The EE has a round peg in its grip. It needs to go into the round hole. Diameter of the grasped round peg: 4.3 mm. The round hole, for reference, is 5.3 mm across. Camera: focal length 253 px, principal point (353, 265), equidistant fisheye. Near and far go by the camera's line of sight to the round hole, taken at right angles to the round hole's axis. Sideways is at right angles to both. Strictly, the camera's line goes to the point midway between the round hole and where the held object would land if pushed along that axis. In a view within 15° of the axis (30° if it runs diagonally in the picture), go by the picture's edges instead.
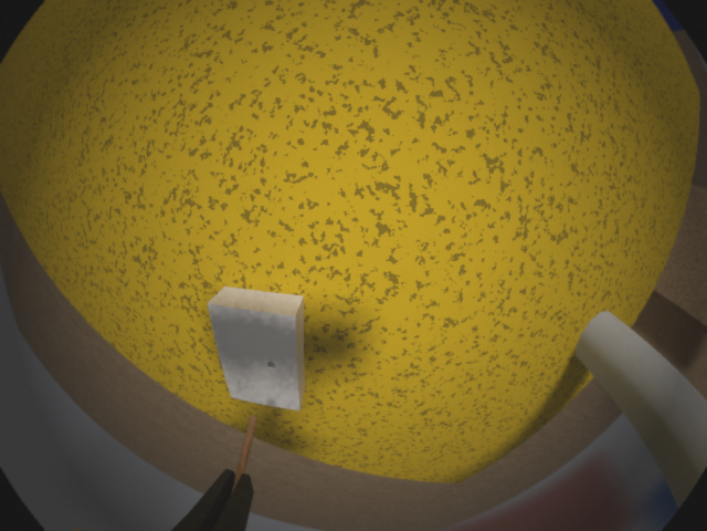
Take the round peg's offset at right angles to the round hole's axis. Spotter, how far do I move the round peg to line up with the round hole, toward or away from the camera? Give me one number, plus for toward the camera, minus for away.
+4.0 mm
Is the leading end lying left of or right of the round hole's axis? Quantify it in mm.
1.5 mm right
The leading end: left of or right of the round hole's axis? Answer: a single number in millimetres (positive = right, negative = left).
+1.5
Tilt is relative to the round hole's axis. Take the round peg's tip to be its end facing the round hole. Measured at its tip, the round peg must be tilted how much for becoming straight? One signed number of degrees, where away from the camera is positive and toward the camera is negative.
+7°
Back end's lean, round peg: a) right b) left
a
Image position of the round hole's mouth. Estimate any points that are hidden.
(271, 365)
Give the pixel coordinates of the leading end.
(254, 415)
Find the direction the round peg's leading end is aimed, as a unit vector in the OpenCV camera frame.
[0.00, -0.48, 0.88]
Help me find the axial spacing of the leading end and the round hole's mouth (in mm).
40.2
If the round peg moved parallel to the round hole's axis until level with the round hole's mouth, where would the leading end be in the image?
(272, 369)
